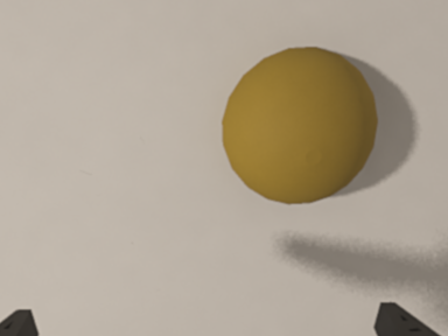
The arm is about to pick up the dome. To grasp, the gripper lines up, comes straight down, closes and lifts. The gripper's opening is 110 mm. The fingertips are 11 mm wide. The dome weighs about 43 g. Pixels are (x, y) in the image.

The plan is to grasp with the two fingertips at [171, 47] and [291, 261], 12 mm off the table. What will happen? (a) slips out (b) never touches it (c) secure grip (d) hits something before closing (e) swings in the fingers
a
